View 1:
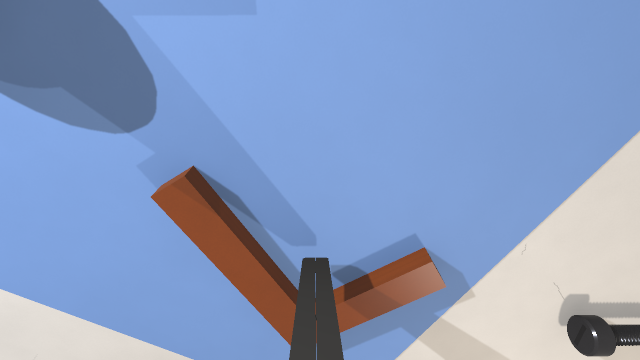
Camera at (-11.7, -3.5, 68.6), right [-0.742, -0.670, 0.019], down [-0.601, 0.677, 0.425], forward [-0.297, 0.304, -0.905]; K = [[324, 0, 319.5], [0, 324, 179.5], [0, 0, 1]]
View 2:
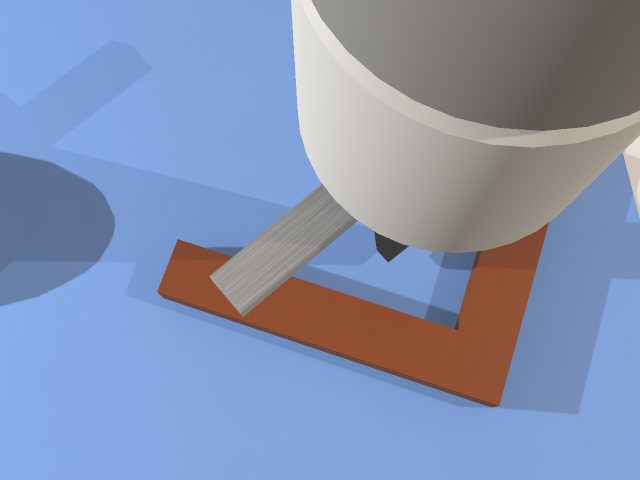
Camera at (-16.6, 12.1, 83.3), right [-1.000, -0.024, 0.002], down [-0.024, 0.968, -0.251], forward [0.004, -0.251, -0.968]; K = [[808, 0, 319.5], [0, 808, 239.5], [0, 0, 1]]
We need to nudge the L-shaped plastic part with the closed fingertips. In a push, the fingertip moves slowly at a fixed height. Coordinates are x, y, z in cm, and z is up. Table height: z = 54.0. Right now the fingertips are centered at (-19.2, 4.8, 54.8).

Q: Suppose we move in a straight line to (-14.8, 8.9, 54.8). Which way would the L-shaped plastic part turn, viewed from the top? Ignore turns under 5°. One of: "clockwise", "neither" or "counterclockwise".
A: counterclockwise

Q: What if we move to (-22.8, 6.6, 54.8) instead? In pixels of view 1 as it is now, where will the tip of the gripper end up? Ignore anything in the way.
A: (341, 310)

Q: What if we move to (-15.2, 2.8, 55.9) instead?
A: (279, 200)
